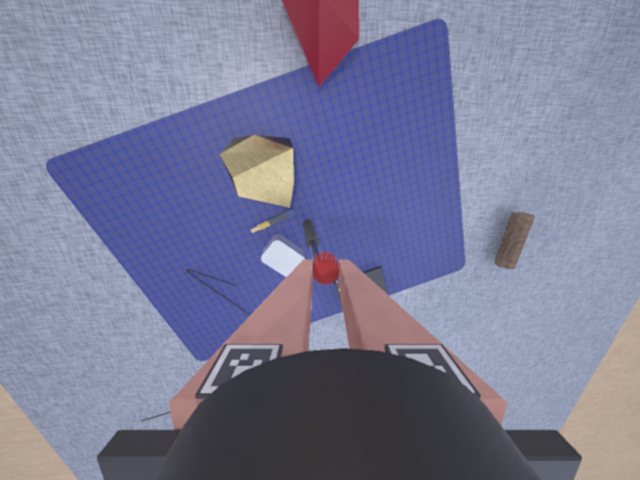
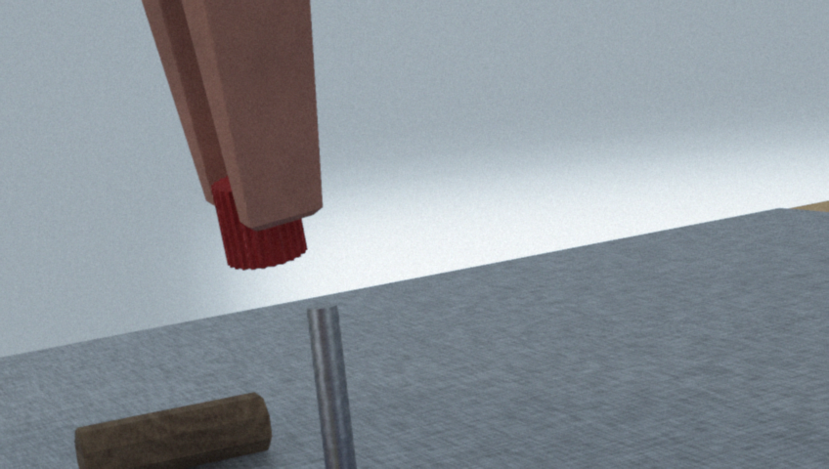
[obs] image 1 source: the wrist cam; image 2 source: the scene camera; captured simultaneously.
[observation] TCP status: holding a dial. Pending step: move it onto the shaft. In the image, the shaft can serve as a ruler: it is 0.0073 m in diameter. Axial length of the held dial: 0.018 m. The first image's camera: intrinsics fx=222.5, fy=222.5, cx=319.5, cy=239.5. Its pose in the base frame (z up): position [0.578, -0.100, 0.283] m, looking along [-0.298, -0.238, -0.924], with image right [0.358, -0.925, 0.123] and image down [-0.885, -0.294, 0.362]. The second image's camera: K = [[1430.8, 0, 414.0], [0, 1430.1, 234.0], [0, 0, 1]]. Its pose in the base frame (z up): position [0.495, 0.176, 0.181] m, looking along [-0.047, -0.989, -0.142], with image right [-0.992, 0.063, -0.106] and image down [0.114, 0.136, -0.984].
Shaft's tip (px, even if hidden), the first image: (318, 267)
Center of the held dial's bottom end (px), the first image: (325, 262)
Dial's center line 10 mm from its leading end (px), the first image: (325, 267)
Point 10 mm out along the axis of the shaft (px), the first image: (320, 273)
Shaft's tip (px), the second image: (321, 305)
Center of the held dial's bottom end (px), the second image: (267, 255)
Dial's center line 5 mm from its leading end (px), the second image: (263, 235)
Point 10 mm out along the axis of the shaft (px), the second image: (316, 263)
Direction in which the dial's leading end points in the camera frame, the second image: [0.16, 0.94, 0.30]
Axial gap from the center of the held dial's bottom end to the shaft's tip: 13.1 mm
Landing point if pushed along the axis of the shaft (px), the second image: (274, 311)
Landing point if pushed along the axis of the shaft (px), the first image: (322, 255)
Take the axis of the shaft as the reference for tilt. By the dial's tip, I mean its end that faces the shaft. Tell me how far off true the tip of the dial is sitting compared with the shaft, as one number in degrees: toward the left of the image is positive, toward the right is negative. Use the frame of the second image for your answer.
-4°
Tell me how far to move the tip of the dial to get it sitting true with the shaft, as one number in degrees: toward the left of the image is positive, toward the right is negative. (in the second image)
4°
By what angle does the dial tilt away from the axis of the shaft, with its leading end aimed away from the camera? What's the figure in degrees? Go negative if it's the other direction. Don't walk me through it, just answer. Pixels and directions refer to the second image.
+9
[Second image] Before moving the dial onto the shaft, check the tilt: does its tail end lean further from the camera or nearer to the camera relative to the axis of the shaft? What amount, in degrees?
9° nearer
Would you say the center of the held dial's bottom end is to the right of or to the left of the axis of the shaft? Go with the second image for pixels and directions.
Left
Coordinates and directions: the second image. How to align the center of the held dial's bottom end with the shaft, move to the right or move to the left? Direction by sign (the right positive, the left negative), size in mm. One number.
+11.0
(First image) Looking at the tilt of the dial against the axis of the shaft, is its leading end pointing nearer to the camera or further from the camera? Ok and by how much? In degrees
8° further
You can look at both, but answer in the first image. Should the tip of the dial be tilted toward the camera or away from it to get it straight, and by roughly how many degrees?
Toward the camera, 8°
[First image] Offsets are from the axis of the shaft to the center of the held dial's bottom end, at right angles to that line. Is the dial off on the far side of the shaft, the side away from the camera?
No
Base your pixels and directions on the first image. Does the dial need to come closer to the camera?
No.
